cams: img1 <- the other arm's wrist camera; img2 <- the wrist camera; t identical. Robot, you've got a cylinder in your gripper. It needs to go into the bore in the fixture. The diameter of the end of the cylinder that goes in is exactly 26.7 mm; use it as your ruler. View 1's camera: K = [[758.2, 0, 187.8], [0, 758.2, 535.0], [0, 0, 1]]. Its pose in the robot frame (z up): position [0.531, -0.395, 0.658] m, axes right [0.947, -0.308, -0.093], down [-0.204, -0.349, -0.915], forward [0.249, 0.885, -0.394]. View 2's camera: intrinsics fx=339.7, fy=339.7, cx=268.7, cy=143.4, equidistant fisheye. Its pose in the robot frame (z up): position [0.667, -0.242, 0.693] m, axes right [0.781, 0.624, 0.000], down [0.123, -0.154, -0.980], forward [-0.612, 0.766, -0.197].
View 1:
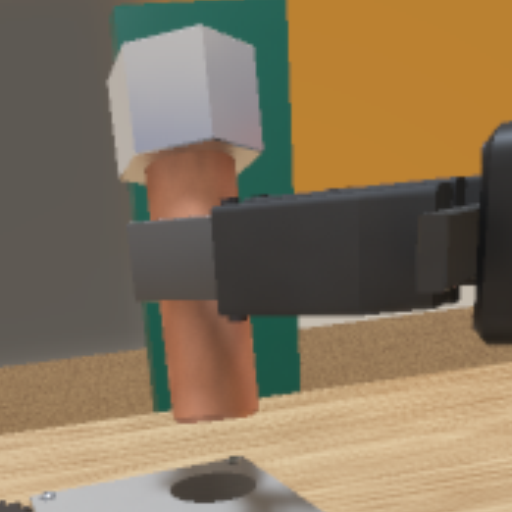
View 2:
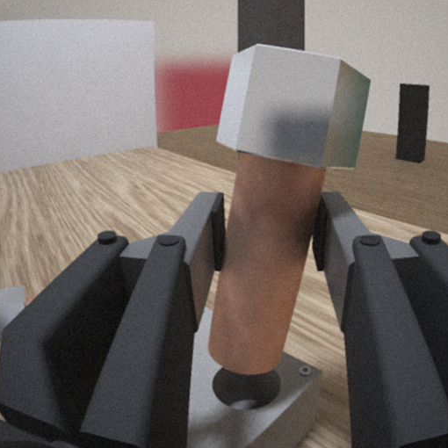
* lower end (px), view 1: (216, 420)
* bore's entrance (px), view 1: (213, 486)
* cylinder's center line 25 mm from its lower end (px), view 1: (207, 337)
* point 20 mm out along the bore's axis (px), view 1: (207, 426)
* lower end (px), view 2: (243, 354)
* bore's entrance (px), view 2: (246, 383)
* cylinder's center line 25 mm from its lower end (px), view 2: (255, 298)
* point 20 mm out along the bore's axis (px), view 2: (244, 352)
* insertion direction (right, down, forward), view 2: [0.00, 0.98, 0.20]
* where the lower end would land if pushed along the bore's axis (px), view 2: (246, 389)
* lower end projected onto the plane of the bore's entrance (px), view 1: (222, 488)
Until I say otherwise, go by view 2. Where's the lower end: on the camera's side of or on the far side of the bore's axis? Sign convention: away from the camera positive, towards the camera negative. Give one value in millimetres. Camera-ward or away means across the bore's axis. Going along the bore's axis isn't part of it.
-3.4
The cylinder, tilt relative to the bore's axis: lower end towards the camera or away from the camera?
towards
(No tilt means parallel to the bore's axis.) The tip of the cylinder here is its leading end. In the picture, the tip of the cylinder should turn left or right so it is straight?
right
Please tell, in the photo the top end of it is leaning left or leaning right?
right
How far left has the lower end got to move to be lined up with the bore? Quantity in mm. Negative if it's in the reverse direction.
-0.3
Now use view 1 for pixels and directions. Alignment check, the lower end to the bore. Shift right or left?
left
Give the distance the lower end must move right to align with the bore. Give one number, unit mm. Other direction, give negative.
-2.9
